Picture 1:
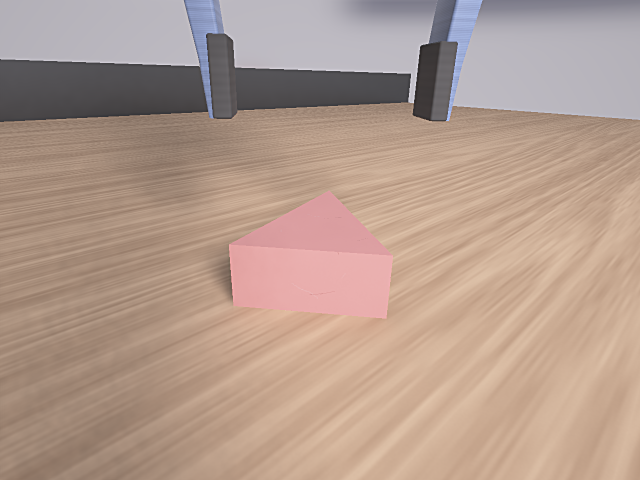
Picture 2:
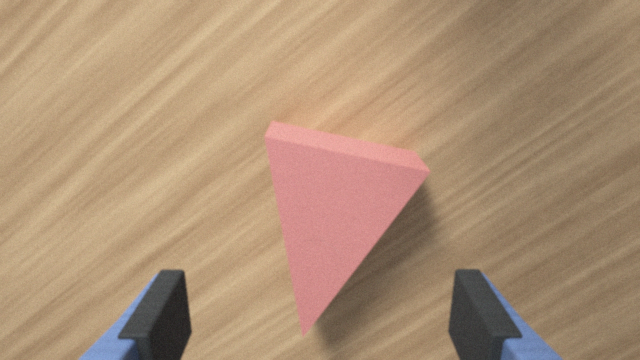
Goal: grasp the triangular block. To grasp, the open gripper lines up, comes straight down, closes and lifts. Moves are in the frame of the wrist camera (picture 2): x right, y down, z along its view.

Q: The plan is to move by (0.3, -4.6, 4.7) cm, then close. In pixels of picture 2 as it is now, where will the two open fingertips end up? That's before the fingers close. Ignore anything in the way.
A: (232, 150) and (422, 150)

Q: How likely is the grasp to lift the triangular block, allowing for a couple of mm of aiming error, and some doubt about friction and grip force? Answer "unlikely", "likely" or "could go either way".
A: could go either way
